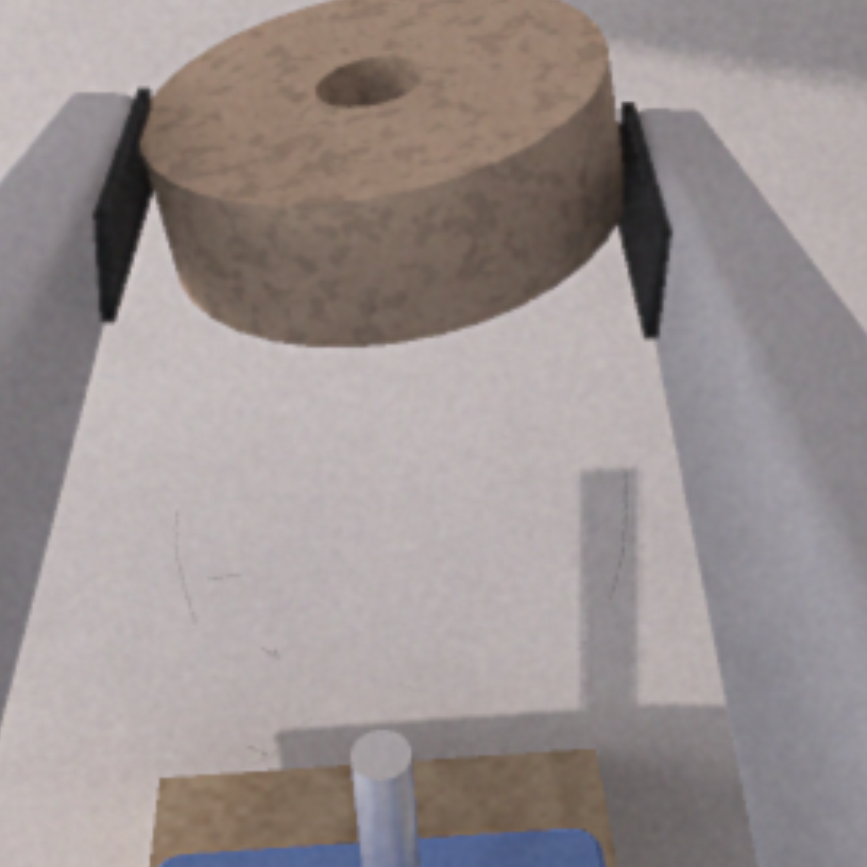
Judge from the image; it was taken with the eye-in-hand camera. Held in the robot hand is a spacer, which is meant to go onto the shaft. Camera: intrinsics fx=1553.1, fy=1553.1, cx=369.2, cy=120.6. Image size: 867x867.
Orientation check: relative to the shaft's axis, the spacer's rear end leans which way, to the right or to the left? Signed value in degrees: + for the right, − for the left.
-7
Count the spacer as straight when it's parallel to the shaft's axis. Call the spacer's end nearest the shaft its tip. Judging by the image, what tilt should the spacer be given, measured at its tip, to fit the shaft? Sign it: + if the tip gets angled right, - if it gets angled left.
-7°
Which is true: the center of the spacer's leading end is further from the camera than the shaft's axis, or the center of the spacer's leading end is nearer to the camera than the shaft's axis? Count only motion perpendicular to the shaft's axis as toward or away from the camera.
Further
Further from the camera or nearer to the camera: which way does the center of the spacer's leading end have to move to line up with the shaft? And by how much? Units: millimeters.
Nearer, 3.8 mm
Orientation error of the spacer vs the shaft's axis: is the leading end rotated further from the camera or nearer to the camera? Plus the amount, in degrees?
0°
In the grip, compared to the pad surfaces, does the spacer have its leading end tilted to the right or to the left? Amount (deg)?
Right, 12°
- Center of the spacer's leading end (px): [398, 213]
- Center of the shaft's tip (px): [380, 754]
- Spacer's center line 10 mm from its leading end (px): [378, 118]
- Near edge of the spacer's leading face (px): [413, 343]
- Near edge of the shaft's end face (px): [382, 780]
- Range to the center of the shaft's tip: 18.4 cm
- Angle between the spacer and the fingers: 90°
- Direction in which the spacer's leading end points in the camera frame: [0.19, 0.88, 0.44]
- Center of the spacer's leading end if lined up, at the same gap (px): [332, 240]
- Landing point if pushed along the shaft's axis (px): [434, 722]
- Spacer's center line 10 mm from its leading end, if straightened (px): [391, 117]
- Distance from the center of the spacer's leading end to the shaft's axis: 7.3 mm
